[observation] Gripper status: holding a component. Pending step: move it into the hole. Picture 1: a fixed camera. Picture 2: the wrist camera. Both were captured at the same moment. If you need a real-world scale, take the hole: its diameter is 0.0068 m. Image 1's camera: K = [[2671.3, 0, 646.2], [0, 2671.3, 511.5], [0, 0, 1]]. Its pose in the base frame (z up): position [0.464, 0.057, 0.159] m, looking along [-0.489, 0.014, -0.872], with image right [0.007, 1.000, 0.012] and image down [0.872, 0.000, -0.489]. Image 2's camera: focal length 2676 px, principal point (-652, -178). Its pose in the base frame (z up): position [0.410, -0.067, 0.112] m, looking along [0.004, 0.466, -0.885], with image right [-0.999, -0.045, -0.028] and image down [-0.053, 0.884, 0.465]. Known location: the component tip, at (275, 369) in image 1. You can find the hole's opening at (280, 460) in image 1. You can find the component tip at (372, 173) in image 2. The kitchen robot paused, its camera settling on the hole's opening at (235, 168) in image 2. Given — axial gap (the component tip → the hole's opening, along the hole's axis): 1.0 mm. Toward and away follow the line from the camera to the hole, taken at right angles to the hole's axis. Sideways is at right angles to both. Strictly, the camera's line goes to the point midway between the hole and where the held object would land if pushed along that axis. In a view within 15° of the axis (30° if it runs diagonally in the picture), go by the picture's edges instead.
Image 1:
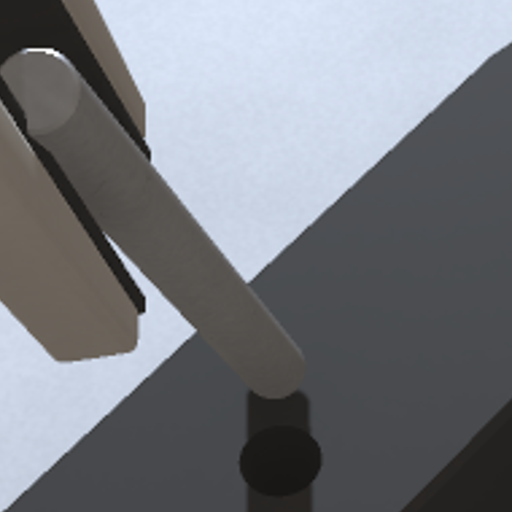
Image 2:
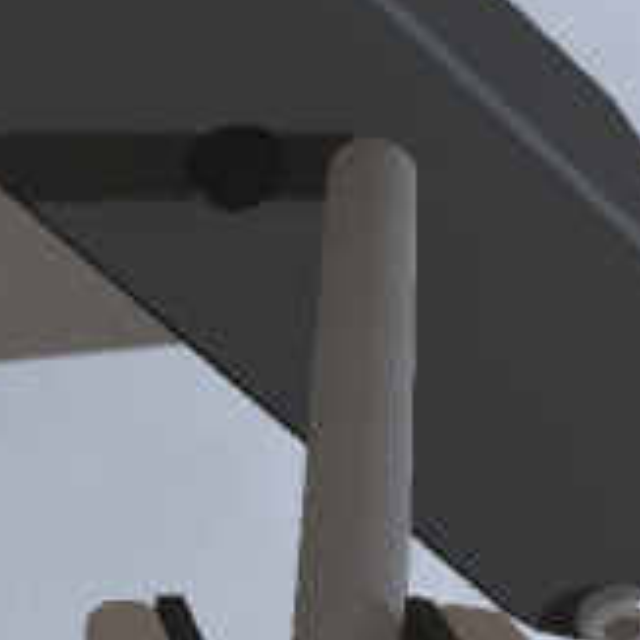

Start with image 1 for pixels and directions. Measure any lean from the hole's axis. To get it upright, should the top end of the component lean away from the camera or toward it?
away

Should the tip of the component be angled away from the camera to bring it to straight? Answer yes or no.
no

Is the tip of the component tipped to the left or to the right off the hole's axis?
Right

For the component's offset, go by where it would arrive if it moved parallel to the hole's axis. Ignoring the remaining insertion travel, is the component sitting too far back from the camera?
Yes.
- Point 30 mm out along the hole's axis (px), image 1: (236, 251)
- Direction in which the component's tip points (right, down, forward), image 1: [0.06, 0.17, 0.98]
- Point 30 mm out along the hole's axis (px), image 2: (382, 490)
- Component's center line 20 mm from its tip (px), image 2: (364, 338)
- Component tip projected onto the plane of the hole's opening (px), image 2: (368, 164)
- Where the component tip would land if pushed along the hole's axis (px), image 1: (276, 375)
